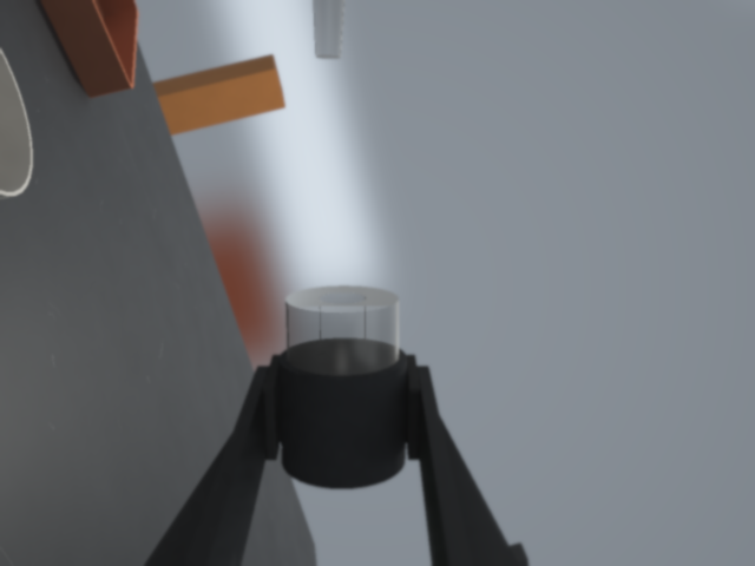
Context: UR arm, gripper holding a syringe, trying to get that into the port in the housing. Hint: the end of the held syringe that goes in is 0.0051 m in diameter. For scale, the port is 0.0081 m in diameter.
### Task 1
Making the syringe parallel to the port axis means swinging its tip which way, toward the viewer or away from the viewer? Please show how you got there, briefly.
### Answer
If it were straight, the syringe would be seen about 95° from end-on
It's seen about 99° from end-on
Its tail end leans 99 - 95 = 4° away from the viewer, so its tip points toward the viewer
Answer: Away
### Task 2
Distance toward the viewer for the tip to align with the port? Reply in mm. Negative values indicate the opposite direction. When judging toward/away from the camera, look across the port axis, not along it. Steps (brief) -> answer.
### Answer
Tip at (328, 57), port at (342, 298)
Gap along the axis ≈ 39.9 mm
Pushed straight in, it lands at (330, 299)
Its miss has a component of 1.1 px toward the viewer
Scale that way ≈ 1.39 px/mm
Offset = 1.1 / 1.39 = 0.8 mm
Answer: -0.8
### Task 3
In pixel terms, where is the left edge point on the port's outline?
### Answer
(319, 298)
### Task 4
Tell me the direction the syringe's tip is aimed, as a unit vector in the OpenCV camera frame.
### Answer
[-0.02, 0.99, 0.15]
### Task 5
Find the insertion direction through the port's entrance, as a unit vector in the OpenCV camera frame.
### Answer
[0.00, 0.97, 0.22]
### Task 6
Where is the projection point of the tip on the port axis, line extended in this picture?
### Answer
(340, 57)
